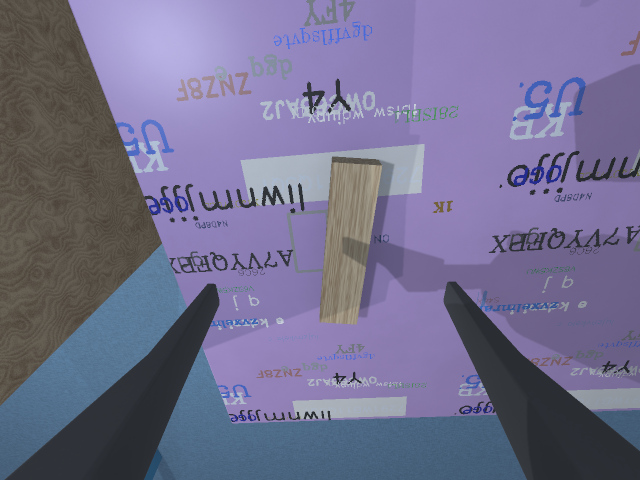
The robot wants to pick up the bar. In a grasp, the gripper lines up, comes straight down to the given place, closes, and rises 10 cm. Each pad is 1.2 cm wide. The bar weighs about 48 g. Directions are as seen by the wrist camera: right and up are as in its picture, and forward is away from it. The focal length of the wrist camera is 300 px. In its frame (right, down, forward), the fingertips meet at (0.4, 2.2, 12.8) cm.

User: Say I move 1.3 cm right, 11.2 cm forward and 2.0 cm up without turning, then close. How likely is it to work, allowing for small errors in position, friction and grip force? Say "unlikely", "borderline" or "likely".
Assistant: likely

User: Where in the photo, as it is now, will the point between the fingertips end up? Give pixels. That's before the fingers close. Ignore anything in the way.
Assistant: (341, 242)

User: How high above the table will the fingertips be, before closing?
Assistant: 0.5 cm
